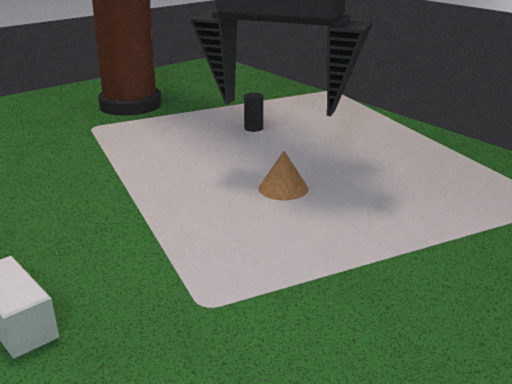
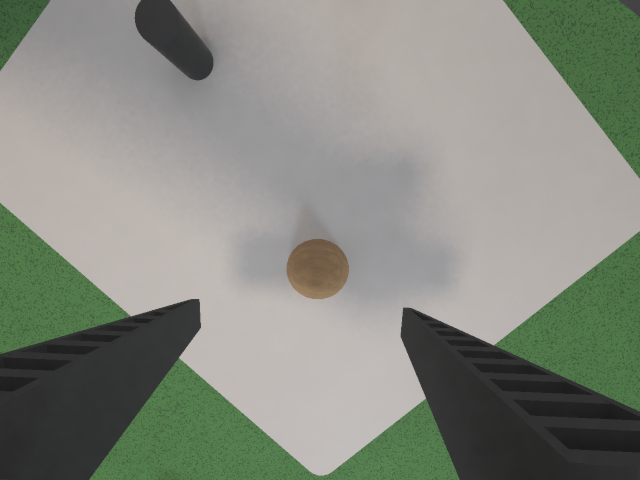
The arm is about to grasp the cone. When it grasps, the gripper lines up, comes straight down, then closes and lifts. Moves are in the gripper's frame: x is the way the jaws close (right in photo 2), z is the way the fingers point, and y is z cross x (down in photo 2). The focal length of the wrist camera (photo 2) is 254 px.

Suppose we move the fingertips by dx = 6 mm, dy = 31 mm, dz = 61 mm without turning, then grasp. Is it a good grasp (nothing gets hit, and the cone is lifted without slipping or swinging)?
No.
